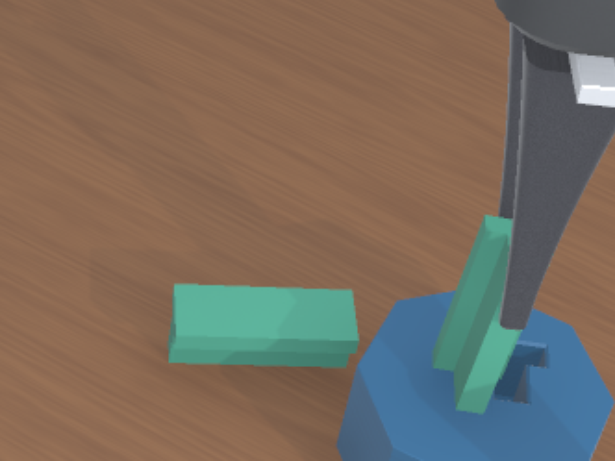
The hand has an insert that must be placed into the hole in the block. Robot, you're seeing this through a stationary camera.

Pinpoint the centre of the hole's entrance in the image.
(510, 369)
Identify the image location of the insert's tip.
(467, 384)
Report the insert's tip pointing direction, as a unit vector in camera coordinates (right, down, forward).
[-0.23, 0.78, 0.58]
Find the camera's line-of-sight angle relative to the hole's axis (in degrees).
42 degrees
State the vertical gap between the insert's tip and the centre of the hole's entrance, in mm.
3 mm
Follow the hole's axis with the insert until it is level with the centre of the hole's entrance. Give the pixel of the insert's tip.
(465, 390)
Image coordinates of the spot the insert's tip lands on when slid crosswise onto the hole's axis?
(512, 363)
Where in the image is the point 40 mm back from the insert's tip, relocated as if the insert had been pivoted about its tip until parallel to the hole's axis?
(493, 304)
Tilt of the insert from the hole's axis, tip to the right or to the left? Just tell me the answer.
Left
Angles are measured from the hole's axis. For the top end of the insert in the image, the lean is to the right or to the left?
right
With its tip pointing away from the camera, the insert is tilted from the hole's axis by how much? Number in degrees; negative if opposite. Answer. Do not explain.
-4
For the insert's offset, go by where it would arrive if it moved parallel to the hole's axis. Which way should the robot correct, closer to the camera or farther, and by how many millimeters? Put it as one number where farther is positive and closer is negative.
+15 mm
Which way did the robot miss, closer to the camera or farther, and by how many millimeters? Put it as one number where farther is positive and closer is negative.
-15 mm
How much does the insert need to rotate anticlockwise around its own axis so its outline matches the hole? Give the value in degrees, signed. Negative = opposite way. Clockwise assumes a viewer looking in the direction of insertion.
-1
